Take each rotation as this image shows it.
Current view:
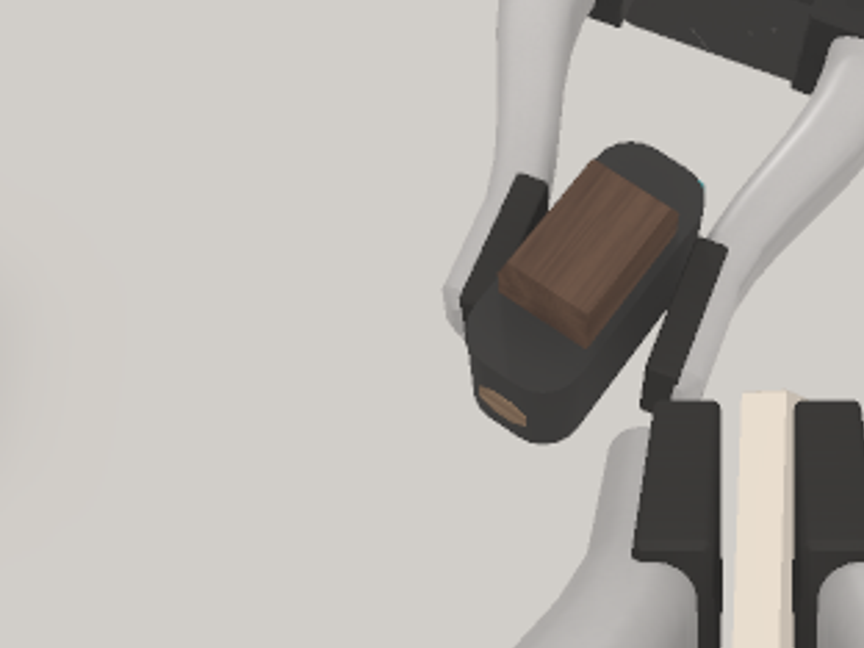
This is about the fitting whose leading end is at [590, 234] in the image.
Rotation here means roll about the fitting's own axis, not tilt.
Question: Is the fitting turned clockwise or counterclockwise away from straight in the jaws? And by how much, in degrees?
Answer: clockwise, 14°
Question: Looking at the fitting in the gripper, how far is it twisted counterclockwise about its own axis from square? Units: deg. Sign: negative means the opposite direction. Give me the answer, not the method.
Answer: -14
